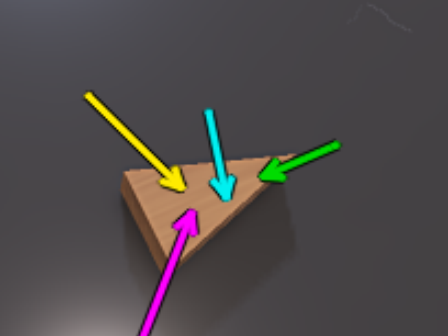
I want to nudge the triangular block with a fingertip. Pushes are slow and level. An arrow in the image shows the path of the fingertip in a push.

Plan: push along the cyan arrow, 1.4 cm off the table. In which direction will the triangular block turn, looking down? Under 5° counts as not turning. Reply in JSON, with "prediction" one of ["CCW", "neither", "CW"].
{"prediction": "CW"}
